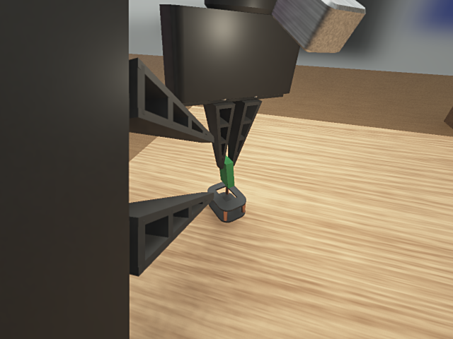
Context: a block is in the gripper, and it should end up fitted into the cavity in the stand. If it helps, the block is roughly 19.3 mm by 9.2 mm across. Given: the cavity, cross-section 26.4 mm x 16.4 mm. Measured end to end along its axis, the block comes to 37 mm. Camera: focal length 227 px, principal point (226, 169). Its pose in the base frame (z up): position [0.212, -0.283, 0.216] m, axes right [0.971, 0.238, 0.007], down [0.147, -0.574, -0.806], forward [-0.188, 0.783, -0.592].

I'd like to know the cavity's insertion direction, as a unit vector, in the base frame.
[0.00, 0.00, -1.00]
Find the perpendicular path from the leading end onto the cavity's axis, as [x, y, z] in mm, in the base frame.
[-0.6, -4.4, 0.0]
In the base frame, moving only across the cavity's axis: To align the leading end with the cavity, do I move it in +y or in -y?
-y
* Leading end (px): (227, 182)
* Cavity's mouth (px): (226, 193)
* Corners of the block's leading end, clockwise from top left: (220, 179), (227, 177), (234, 185), (228, 188)
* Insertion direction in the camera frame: [-0.01, 0.81, 0.59]
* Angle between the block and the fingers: 10°
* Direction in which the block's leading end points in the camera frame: [0.07, 0.77, 0.63]
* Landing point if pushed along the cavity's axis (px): (227, 191)
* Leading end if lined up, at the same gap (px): (226, 184)
